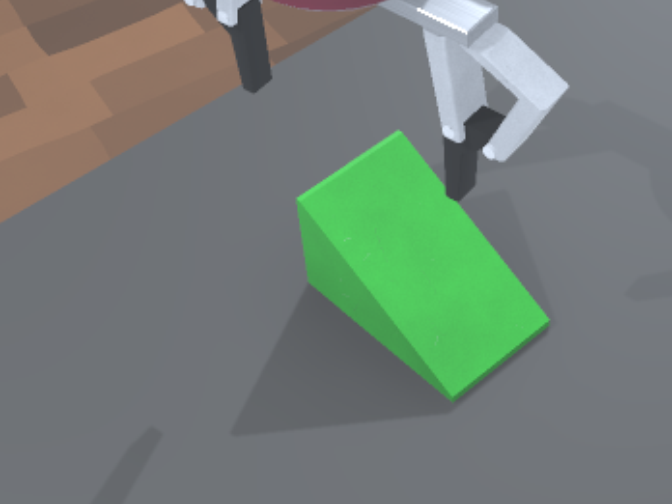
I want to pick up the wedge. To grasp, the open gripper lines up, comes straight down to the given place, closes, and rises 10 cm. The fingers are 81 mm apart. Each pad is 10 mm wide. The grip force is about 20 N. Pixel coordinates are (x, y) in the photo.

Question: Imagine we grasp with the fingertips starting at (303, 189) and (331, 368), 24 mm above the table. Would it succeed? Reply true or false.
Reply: false
